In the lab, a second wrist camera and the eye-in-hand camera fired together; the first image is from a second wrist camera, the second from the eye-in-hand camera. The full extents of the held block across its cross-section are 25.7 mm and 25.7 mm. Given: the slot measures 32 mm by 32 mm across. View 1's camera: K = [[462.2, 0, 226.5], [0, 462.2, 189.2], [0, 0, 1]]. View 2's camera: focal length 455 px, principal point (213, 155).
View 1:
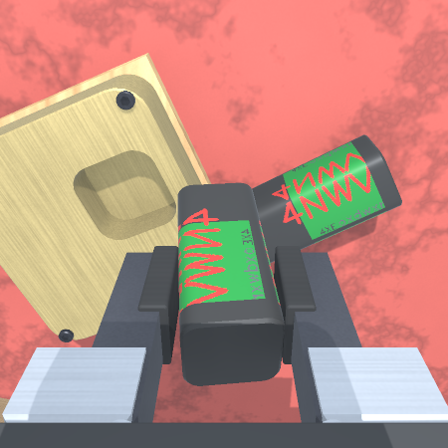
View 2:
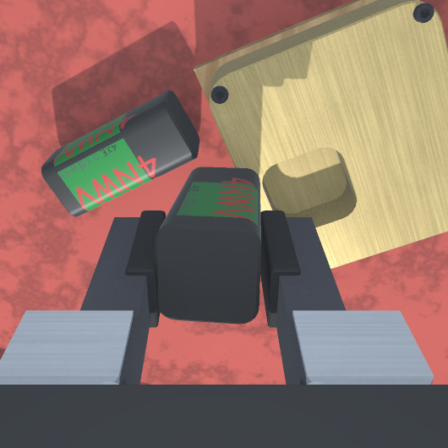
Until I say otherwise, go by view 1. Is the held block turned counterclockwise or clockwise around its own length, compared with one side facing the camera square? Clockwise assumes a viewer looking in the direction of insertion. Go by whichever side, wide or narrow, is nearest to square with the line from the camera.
clockwise
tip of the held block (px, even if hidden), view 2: (223, 201)

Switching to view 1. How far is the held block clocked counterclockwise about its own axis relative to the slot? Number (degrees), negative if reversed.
-23
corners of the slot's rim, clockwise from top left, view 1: (64, 176), (144, 143), (183, 217), (108, 245)
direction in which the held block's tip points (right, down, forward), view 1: [-0.10, -0.58, 0.81]
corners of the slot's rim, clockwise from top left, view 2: (256, 171), (338, 141), (361, 212), (284, 238)
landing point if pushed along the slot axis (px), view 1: (215, 199)

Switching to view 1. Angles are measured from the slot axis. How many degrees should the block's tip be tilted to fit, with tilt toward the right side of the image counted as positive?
7°

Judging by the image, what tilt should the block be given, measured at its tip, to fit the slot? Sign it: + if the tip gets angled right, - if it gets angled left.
7°
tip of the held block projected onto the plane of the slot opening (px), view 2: (223, 188)
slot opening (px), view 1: (125, 197)
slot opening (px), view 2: (309, 192)

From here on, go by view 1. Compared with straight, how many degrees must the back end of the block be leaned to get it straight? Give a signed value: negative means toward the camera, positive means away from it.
-8°

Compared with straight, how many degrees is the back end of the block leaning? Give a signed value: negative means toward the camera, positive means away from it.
+8°
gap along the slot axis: 10.0 mm

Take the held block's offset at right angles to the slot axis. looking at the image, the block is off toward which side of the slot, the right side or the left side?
the right side

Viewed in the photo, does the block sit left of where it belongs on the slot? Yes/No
No
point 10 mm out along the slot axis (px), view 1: (120, 210)
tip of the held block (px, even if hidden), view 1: (215, 212)
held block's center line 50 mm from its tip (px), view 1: (229, 331)
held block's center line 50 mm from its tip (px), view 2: (210, 262)
